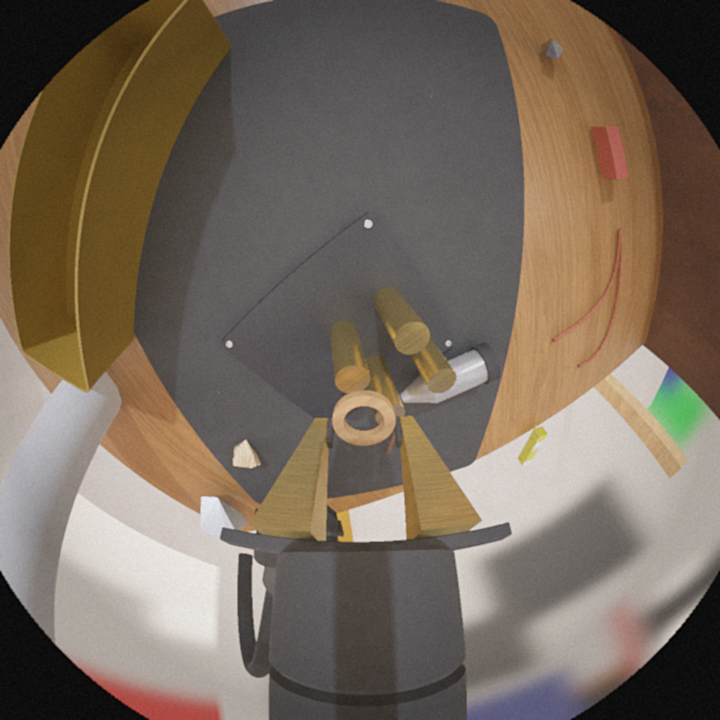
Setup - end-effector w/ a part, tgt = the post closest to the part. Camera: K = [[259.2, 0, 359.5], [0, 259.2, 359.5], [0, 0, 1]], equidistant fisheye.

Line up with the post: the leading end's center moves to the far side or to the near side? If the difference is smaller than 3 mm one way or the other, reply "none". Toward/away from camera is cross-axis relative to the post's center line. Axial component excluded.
near side

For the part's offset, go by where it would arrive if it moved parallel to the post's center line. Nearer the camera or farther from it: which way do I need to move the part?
Nearer the camera.

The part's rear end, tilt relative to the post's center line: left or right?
left

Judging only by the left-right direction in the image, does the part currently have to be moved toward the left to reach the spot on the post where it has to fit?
Yes

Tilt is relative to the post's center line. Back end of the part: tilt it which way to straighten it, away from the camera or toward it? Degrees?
Away from the camera, 11.0°

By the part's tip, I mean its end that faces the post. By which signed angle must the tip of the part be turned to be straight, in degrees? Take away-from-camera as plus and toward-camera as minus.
-11.0°
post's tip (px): [352, 380]
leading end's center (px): [363, 415]
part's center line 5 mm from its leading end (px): [364, 422]
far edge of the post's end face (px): [355, 392]
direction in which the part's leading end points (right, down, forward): [0.00, -0.41, 0.91]
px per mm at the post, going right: 1.9
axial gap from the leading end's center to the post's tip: 20.1 mm
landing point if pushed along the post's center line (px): [358, 390]
